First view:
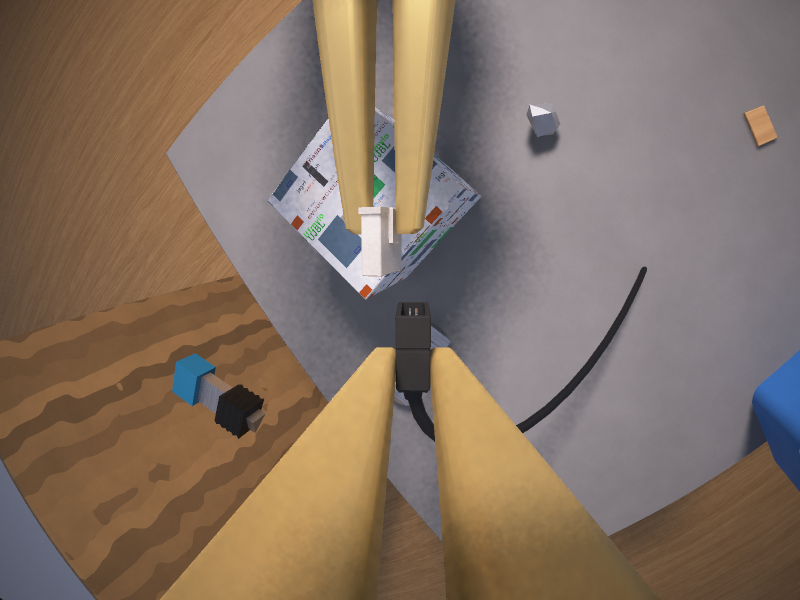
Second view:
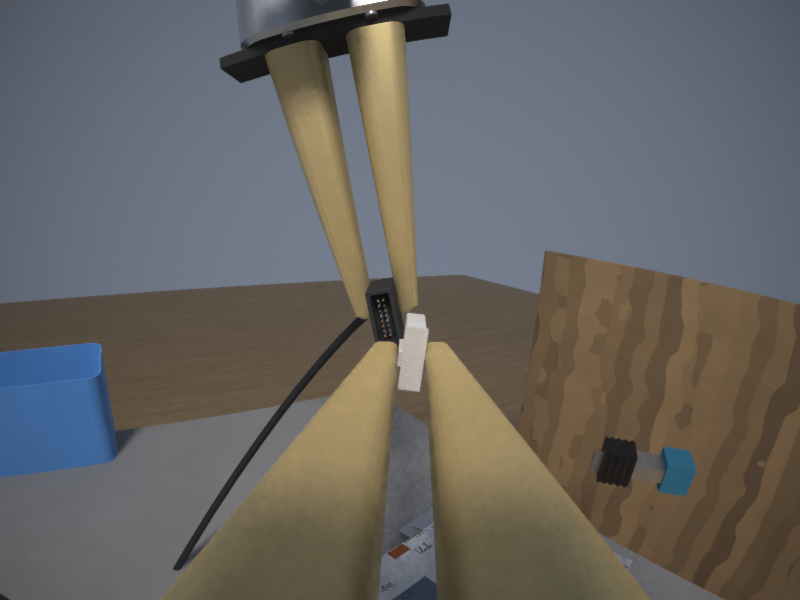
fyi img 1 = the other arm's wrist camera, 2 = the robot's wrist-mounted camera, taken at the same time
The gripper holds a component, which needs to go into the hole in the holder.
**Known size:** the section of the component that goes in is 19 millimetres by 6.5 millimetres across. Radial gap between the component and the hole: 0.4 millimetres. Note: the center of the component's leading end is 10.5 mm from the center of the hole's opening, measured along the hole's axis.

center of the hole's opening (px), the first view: (413, 308)
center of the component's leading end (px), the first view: (382, 272)
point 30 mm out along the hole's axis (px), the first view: (413, 211)
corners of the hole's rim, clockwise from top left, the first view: (402, 302), (424, 302), (425, 315), (400, 315)
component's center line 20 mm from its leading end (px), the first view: (382, 210)
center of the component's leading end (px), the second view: (412, 339)
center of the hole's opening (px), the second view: (384, 319)
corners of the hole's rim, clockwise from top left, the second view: (369, 295), (388, 292), (398, 342), (379, 345)
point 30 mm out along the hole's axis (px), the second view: (377, 346)
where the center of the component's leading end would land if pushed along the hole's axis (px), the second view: (412, 330)
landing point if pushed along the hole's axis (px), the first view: (383, 304)
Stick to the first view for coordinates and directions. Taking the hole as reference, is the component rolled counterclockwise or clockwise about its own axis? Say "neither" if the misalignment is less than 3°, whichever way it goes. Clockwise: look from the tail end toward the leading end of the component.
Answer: clockwise
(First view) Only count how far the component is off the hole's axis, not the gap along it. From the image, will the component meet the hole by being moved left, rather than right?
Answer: No
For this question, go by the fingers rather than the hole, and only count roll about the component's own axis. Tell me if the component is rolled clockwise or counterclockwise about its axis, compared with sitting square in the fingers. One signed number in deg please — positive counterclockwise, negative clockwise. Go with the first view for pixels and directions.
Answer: -7
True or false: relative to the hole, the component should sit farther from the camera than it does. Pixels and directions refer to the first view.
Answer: False
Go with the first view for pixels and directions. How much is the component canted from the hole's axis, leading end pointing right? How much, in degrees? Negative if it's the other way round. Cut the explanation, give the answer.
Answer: 0
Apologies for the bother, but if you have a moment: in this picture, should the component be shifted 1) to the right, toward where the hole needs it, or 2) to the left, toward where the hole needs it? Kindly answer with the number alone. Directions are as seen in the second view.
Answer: 2
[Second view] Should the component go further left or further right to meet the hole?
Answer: left
